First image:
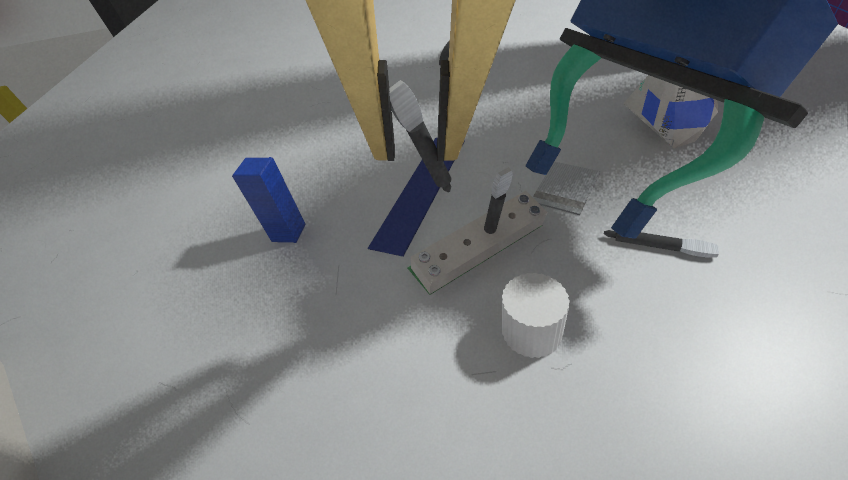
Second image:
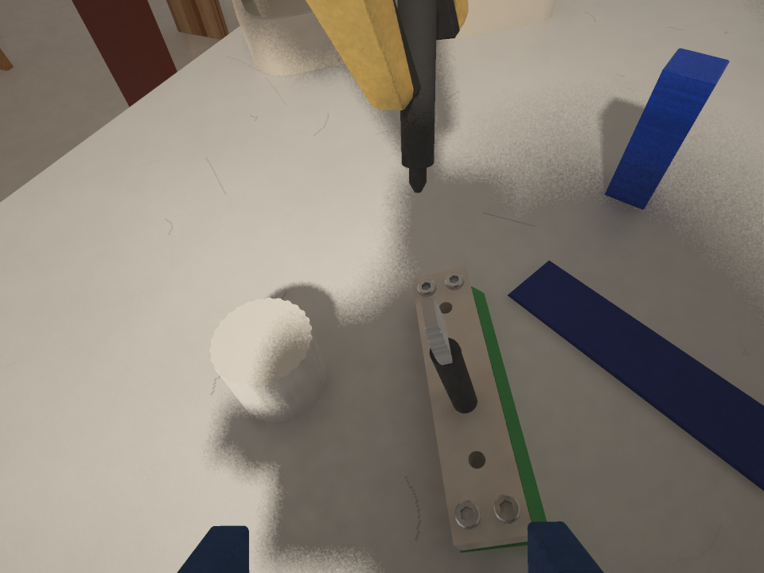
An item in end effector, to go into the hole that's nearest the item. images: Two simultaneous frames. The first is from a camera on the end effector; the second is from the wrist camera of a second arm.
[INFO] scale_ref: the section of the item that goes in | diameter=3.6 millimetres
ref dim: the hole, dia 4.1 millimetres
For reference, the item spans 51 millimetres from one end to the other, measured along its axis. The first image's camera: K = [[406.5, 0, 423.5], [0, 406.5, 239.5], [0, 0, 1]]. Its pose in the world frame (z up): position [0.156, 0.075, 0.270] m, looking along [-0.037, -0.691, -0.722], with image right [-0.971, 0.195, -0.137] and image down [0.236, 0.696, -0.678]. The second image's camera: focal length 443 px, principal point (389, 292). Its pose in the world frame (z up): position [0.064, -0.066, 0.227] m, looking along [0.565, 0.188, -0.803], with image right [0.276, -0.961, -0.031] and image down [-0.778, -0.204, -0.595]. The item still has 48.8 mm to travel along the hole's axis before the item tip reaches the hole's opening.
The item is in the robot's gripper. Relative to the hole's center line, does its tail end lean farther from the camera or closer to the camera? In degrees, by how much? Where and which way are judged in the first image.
Farther, 1 degree
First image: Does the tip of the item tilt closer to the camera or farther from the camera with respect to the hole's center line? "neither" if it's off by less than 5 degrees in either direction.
neither
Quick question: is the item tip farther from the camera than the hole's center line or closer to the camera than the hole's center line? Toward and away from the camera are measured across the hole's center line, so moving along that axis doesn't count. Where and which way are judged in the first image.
Farther
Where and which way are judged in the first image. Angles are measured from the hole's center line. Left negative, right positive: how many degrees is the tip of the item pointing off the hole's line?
22°
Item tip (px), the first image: (448, 190)
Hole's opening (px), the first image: (443, 256)
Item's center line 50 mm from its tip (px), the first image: (396, 89)
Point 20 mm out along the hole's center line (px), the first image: (445, 235)
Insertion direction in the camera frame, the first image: [0.00, 0.52, 0.86]
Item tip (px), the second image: (417, 191)
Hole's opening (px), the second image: (445, 307)
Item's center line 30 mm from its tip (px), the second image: (417, 26)
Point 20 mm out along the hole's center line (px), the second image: (432, 268)
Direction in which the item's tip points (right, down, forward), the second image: [0.04, 0.79, 0.61]
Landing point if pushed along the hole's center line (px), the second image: (455, 311)
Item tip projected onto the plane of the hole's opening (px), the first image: (443, 250)
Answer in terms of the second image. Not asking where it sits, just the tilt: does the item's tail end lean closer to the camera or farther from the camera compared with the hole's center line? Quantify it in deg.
Farther, 15 degrees
